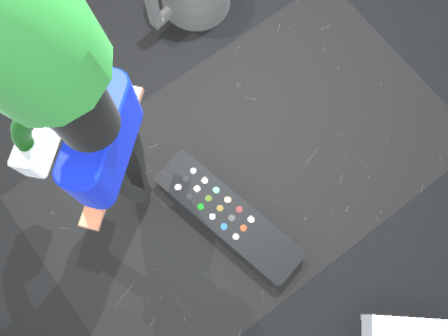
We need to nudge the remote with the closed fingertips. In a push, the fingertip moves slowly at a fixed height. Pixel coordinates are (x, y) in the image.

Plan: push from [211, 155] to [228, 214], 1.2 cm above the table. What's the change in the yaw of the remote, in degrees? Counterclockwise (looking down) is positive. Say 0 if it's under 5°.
20
